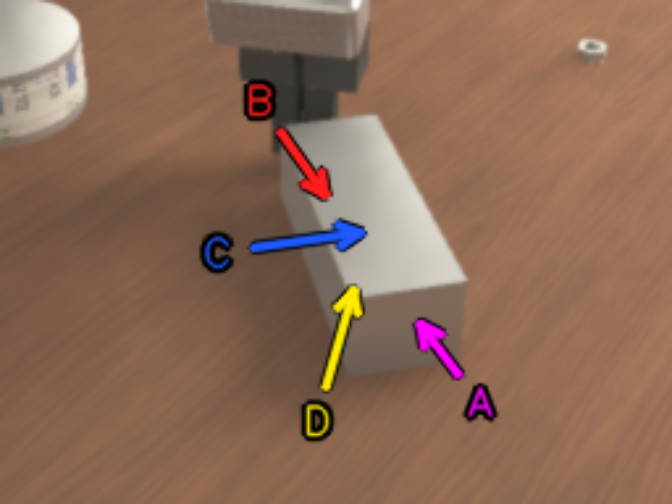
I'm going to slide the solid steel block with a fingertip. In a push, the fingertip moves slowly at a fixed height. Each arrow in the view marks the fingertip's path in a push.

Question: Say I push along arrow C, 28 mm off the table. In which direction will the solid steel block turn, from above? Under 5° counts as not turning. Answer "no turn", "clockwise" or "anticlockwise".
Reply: anticlockwise
